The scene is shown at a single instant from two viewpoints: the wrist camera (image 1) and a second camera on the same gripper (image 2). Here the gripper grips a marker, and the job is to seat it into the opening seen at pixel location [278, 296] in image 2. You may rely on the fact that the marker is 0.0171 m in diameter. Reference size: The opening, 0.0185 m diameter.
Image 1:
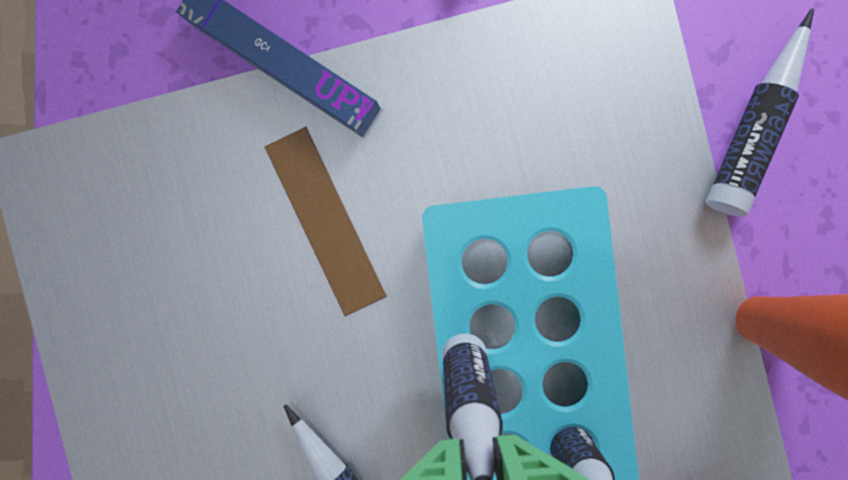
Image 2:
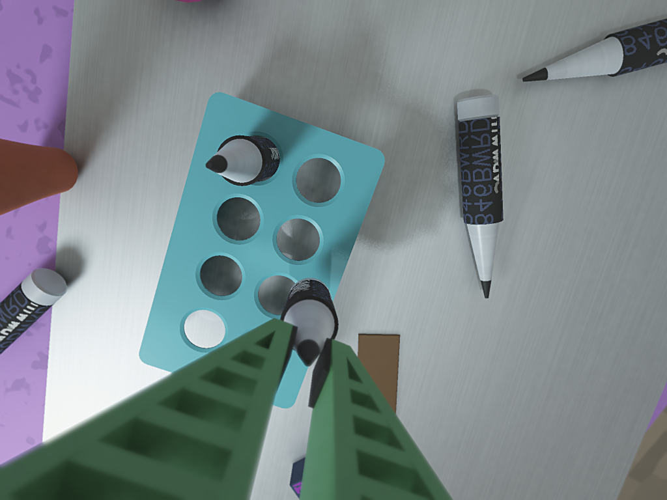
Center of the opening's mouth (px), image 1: [492, 327]
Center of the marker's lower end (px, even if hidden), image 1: [464, 353]
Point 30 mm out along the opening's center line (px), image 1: [499, 340]
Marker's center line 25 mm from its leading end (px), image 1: [468, 382]
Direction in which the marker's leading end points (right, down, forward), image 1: [0.00, -0.22, 0.97]
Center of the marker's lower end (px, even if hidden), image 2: [309, 298]
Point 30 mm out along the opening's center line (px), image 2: [267, 323]
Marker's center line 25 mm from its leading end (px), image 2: [309, 308]
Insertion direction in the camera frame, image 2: [0.01, -0.22, 0.97]
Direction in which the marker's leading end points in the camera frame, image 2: [-0.06, -0.03, 1.00]
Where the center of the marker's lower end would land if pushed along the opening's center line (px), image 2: [311, 290]
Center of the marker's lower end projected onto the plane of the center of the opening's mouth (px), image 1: [463, 348]
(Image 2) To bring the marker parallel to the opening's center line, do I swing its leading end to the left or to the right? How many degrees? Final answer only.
0°
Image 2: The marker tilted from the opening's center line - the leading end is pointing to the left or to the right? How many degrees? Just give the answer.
0°
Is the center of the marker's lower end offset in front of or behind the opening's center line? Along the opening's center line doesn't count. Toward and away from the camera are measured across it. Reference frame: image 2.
In front
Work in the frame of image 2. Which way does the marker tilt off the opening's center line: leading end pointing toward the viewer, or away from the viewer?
Away
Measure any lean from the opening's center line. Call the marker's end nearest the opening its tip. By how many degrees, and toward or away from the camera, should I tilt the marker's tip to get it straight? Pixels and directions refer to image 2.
12 degrees, toward the camera.
